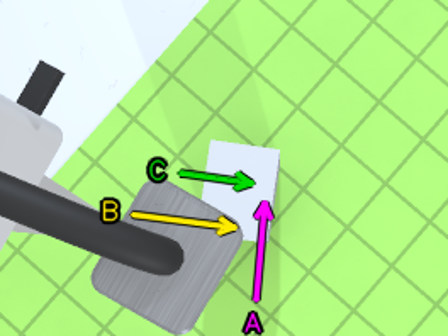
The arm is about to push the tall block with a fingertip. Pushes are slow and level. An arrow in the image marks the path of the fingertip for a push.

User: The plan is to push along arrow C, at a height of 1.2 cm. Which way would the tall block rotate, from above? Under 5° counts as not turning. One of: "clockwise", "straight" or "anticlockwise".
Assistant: clockwise

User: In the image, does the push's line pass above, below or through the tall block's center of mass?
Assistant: Above it

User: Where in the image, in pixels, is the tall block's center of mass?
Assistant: (242, 195)

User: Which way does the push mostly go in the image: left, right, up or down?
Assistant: right

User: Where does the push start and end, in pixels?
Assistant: From (181, 173) to (250, 183)
